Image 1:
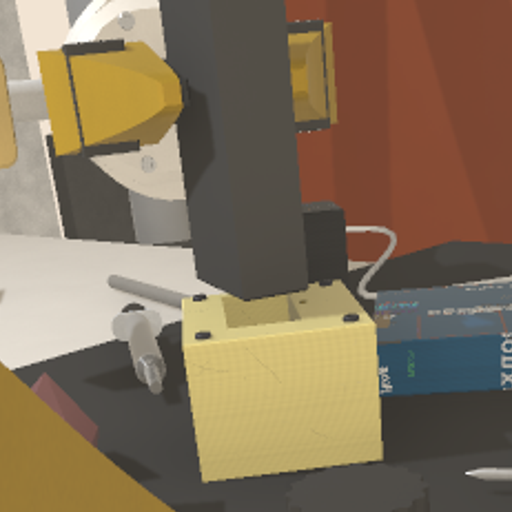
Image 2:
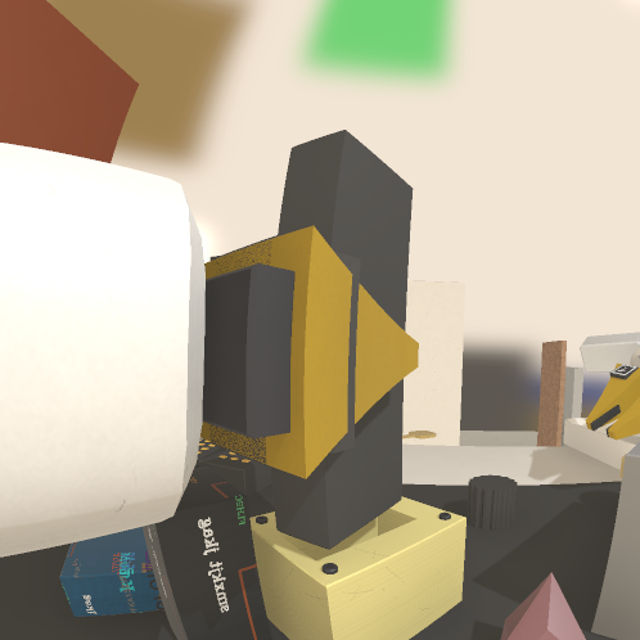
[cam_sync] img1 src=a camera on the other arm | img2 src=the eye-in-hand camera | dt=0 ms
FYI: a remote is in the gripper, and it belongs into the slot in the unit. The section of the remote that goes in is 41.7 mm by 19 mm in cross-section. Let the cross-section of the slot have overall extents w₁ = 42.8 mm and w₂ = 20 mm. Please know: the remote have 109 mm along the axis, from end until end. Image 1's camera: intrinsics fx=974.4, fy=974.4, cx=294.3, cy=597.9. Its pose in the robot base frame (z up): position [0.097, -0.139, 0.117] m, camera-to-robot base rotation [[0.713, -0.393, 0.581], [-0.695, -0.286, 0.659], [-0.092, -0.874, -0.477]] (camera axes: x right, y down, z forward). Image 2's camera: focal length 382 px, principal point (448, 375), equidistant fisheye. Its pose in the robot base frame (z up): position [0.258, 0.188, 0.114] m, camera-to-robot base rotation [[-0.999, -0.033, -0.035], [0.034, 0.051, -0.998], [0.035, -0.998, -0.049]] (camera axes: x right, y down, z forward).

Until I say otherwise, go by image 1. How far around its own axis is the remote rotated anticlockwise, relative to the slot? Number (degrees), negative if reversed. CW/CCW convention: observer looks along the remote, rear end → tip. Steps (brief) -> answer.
Across its tip, its midline runs from (221, 290) to (278, 280)
Matched to the slot, that would run from (219, 288) to (280, 281)
So it's rolled about 17° anticlockwise
So: +17

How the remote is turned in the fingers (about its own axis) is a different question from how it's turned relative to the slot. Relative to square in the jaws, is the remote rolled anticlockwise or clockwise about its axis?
anticlockwise

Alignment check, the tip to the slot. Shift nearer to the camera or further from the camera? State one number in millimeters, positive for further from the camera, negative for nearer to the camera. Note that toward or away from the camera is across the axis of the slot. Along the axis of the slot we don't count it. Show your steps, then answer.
Image 1: tip at (250, 285), slot at (258, 307)
Image 2: tip at (344, 516), slot at (351, 528)
Let g be the gap along the axis, d the offset away from image 1's camera, and s the offset to the right in image 1
s ≈ -1.8 mm
In image 1 it looks 6.4 mm out along the axis: 0.98 g + 0.2 d = 6.4
In image 2 it looks -1.8 mm across the axis (right is positive): -0.81 d - 0.59 s = -1.8
Solving: g = 5.8 mm, d = 3.5 mm
So: -3.5

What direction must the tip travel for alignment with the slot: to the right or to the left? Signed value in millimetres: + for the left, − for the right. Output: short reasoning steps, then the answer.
Tip at (250, 285), slot at (258, 307)
Gap along the axis ≈ 5.8 mm
Pushed straight in, it lands at (252, 305)
Its miss has a component of 6.3 px to the left
Scale that way ≈ 3.48 px/mm
Offset = 6.3 / 3.48 = 1.8 mm
So: -1.8
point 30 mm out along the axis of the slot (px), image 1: (246, 195)
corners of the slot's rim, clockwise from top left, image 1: (221, 297), (286, 289), (301, 319), (227, 328)
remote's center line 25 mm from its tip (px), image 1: (239, 191)
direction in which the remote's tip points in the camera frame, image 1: [0.09, 0.87, 0.48]
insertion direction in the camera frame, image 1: [0.09, 0.87, 0.48]
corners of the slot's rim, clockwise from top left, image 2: (279, 535), (377, 503), (417, 518), (315, 560)
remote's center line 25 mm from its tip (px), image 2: (342, 439)
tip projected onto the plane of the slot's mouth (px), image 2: (345, 532)

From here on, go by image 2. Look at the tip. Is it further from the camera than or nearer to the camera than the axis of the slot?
nearer

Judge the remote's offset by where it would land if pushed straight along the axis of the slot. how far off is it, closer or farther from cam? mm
closer, 3.5 mm
